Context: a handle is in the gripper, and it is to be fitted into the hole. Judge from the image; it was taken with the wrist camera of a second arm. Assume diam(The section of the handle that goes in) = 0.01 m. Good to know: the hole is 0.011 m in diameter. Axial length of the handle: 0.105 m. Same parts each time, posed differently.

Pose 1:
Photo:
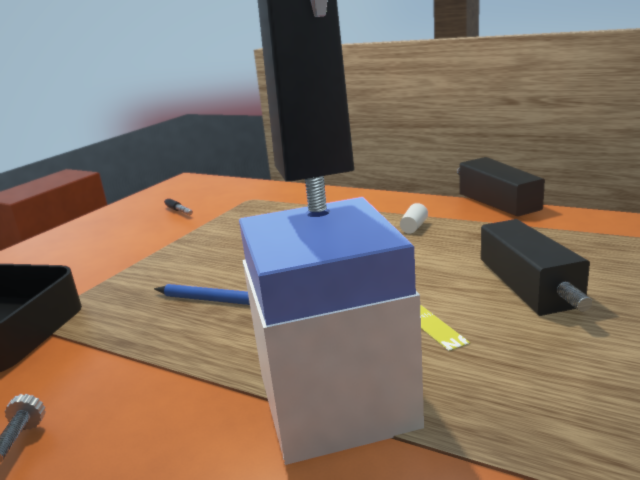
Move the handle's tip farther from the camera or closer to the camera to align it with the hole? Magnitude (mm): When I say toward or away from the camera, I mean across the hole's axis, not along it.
0.0 mm
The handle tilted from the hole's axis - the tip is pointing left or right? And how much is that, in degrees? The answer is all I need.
0°
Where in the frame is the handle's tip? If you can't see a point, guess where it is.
(317, 209)
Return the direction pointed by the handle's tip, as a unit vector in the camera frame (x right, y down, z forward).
[0.10, 0.91, 0.40]

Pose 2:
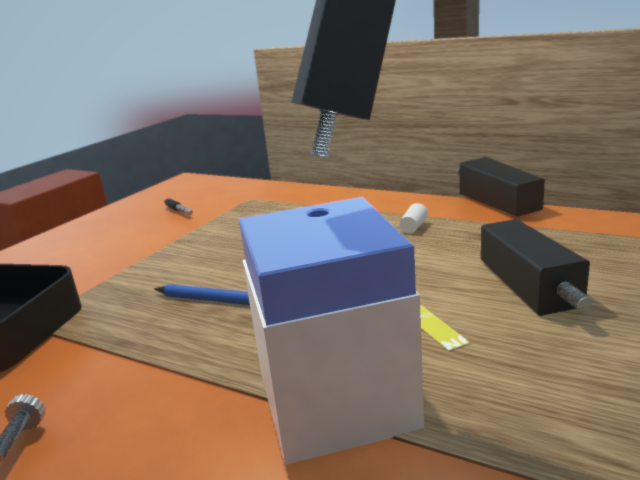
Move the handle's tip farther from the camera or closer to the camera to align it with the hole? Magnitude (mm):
2.8 mm closer
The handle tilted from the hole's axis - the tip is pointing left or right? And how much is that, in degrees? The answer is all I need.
19° left
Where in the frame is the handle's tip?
(318, 155)
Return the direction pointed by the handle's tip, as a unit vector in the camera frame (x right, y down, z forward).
[-0.23, 0.95, 0.21]

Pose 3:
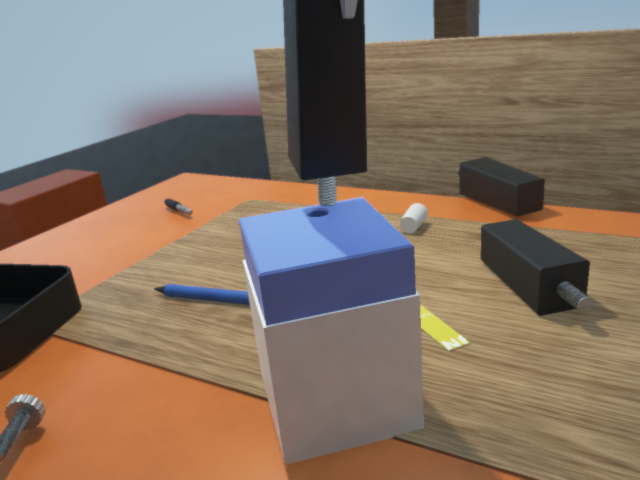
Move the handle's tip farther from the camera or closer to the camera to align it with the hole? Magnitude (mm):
11.8 mm closer
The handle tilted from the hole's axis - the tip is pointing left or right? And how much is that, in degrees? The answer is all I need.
4° left
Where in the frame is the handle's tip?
(327, 202)
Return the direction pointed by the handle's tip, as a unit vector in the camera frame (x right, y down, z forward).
[0.03, 0.86, 0.51]

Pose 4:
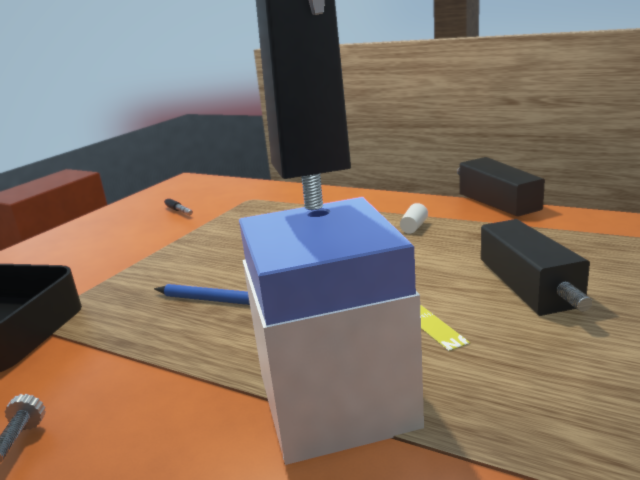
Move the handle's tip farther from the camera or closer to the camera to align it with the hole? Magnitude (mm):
1.1 mm closer
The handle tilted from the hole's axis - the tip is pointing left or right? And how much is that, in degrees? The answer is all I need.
1° left
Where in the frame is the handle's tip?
(313, 207)
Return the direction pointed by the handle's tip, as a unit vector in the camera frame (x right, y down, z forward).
[0.09, 0.91, 0.40]

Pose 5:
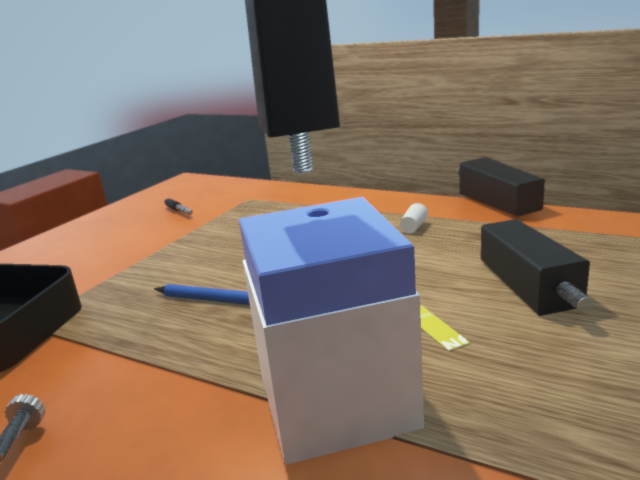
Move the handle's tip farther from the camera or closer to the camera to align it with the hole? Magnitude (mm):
0.7 mm farther
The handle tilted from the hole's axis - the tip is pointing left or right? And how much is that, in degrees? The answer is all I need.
0°
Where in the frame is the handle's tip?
(302, 170)
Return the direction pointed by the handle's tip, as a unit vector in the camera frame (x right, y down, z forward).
[0.10, 0.91, 0.40]

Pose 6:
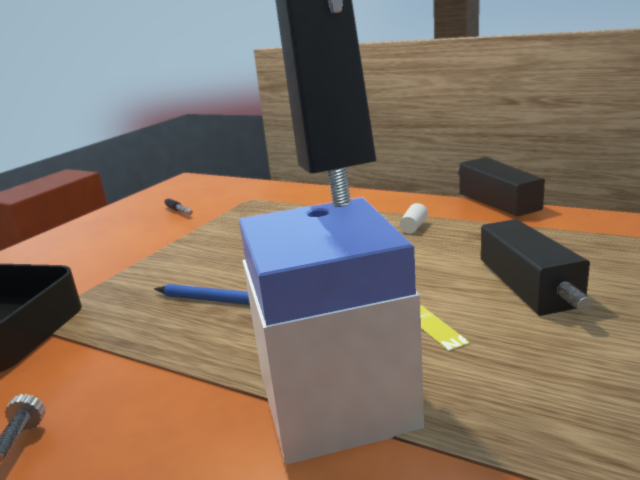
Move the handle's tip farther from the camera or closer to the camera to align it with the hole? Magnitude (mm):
6.6 mm closer
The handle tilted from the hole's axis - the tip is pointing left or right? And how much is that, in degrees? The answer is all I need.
3° right
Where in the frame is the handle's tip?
(341, 204)
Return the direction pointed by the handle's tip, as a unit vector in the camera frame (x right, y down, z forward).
[0.15, 0.94, 0.30]

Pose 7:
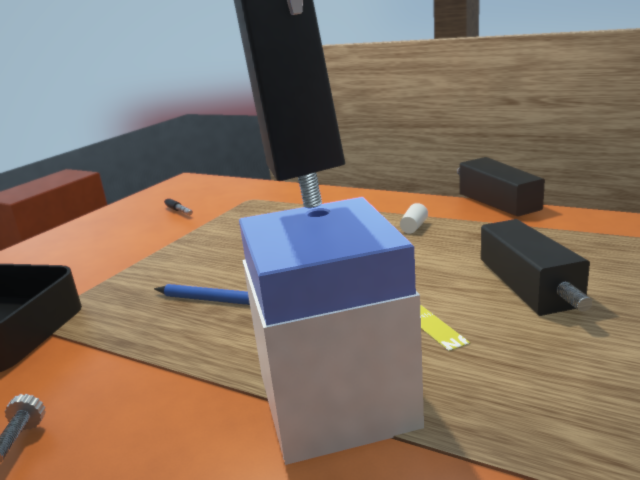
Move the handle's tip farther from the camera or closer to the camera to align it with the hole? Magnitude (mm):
1.4 mm closer
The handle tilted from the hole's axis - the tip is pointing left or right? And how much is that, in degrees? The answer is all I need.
5° right
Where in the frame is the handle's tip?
(312, 204)
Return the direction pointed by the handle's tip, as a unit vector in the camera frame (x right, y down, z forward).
[0.18, 0.88, 0.43]

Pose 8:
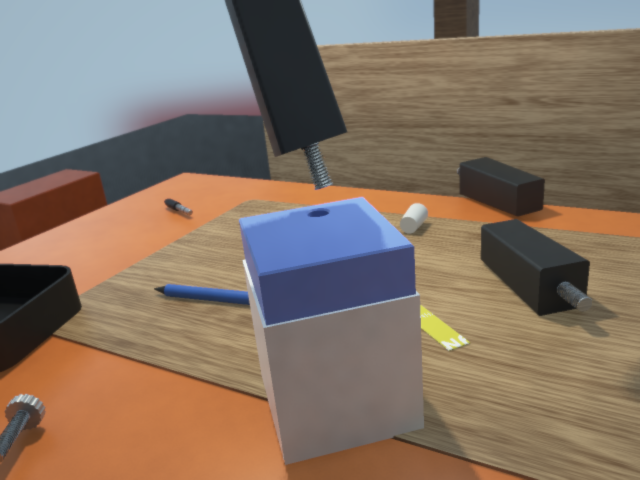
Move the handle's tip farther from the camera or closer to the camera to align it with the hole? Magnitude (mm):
2.2 mm closer
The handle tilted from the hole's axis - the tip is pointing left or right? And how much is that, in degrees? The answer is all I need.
13° right
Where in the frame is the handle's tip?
(323, 187)
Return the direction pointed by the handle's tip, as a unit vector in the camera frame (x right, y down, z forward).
[0.32, 0.93, 0.17]
